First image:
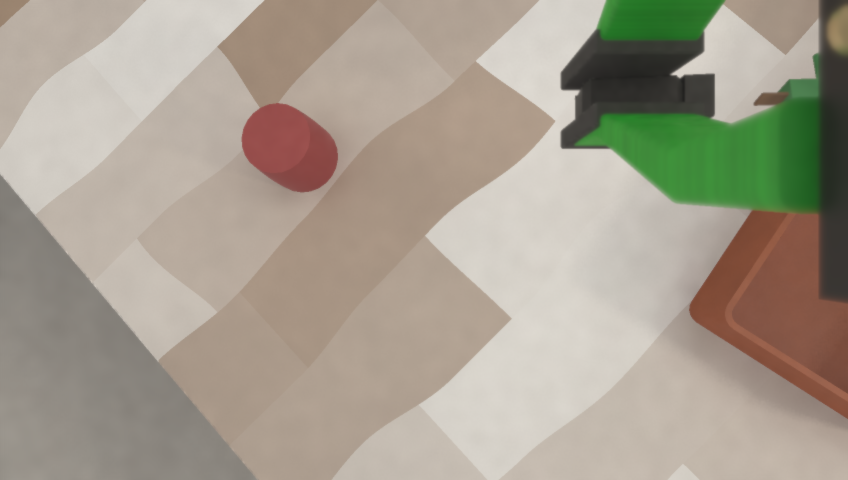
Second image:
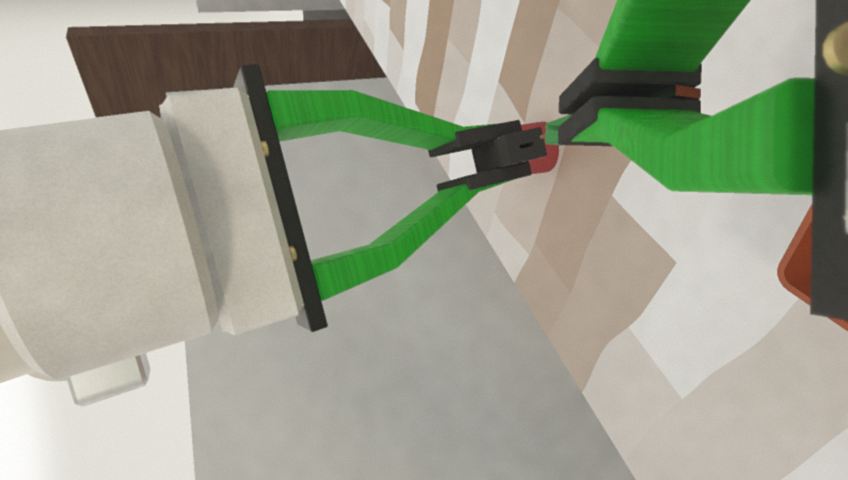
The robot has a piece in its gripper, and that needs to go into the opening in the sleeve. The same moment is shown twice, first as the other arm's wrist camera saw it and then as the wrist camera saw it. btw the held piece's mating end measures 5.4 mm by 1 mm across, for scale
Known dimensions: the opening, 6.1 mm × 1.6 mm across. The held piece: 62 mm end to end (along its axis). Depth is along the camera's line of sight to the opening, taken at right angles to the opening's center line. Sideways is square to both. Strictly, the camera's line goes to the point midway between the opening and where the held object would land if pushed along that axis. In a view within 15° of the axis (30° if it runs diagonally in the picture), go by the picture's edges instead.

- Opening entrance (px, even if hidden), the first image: (702, 102)
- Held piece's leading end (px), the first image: (757, 99)
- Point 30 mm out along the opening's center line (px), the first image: (824, 98)
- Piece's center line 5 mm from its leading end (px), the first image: (778, 98)
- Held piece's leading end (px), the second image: (546, 137)
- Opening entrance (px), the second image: (526, 145)
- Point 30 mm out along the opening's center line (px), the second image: (575, 128)
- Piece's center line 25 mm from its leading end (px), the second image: (590, 123)
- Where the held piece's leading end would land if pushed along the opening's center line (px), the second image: (526, 144)
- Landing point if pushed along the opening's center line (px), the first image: (702, 101)
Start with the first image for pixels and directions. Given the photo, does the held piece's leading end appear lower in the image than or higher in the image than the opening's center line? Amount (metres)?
0.0003 m higher
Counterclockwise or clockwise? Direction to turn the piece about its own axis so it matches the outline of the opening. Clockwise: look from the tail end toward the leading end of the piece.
Counterclockwise
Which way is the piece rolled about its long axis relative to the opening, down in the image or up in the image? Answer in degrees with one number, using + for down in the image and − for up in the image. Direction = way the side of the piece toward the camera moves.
-16
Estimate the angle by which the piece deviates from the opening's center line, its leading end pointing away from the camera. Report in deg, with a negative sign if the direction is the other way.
2
